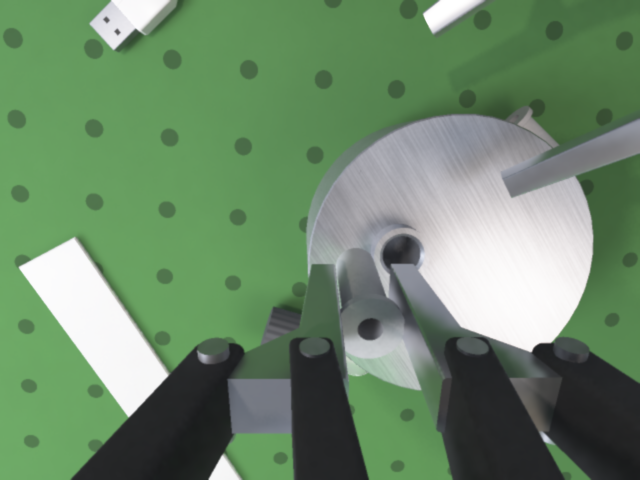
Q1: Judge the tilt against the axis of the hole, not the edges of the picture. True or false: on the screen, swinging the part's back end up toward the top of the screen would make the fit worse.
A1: False
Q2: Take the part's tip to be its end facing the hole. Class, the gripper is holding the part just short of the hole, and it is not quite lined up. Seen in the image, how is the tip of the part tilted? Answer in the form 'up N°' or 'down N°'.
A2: up 8°
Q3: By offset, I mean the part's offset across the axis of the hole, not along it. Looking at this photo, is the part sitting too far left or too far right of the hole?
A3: It's sitting too far left.
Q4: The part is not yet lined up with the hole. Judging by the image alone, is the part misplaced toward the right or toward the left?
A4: Toward the left
